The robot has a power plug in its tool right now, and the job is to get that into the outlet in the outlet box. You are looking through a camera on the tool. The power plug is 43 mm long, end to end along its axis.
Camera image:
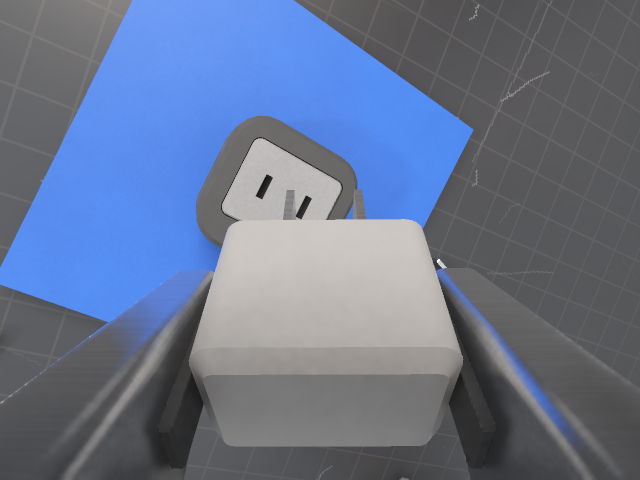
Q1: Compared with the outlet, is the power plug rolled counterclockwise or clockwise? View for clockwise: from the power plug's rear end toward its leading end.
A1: Counterclockwise

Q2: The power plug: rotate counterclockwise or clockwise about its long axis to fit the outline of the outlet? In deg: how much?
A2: 33° clockwise

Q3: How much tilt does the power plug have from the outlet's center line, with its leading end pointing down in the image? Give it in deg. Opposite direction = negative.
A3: -29

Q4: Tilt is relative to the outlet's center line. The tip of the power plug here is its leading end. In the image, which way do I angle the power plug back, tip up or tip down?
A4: Tip down

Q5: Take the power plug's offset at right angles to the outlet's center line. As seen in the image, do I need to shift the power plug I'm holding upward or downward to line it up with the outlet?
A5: downward

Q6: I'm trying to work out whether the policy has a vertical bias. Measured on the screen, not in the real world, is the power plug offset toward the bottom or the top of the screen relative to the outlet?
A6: Top

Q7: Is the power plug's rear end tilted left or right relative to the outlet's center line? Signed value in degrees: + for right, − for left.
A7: -15

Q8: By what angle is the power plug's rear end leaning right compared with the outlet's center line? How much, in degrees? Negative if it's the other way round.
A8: -15

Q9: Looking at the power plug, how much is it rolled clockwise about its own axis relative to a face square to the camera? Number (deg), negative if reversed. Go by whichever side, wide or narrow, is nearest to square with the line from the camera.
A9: 0
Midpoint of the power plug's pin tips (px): (324, 202)
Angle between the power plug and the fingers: 9°
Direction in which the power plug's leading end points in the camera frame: [0.00, -0.63, 0.77]

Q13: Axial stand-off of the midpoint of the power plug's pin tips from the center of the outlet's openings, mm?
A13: Can't tell exactly from nearly end-on: probably 30 to 42 mm. A side view would settle it.
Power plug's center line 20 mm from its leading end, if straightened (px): (365, 212)
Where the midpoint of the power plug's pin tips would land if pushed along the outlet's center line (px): (284, 192)
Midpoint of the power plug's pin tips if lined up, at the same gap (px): (324, 210)
